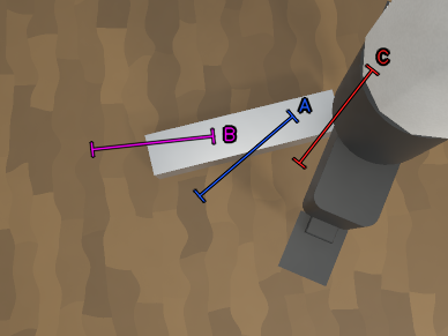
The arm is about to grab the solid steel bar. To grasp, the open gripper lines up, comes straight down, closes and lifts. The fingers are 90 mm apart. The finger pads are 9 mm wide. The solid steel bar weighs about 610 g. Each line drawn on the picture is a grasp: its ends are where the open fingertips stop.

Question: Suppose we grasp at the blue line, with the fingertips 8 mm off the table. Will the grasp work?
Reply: No.
